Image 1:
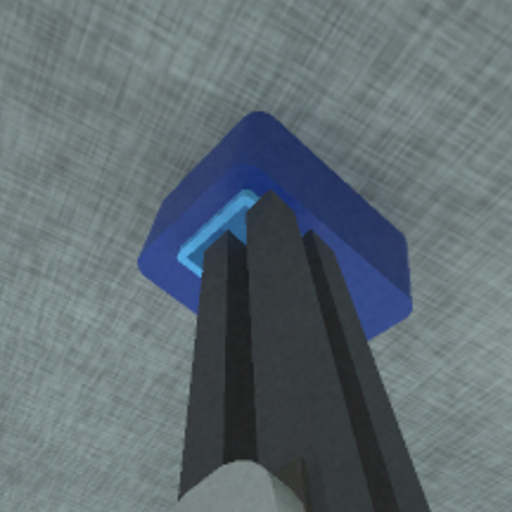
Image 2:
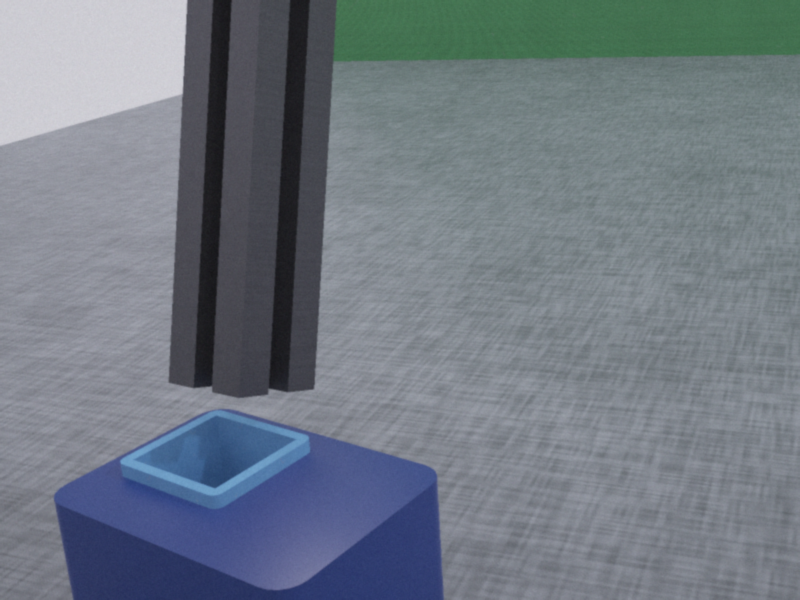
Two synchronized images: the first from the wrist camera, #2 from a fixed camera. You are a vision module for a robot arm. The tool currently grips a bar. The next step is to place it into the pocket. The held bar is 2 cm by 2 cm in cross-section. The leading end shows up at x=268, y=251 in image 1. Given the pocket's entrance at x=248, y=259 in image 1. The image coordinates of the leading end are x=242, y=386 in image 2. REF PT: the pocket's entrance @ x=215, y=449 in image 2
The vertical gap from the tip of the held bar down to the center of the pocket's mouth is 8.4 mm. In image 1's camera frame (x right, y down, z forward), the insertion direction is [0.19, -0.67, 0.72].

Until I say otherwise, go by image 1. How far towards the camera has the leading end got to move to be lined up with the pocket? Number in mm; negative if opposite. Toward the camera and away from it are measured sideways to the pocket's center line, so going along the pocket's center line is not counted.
-10.0
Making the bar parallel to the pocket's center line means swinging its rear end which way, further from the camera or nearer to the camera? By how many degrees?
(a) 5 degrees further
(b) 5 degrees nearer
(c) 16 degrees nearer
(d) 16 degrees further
d
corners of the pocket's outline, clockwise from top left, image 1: x=186, y=257, x=245, y=204, x=313, y=261, x=251, y=307
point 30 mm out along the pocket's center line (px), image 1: x=229, y=347
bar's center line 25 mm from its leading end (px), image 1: x=275, y=302
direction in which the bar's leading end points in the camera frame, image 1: [0.05, -0.46, 0.88]
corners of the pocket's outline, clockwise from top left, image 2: x=133, y=459, x=216, y=415, x=296, y=439, x=215, y=488
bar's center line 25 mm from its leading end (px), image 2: x=248, y=258
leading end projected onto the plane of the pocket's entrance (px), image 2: x=246, y=425
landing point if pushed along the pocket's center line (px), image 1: x=272, y=229
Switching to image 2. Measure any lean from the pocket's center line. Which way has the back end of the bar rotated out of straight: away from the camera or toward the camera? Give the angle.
Away from the camera, 14°
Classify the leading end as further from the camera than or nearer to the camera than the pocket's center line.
further
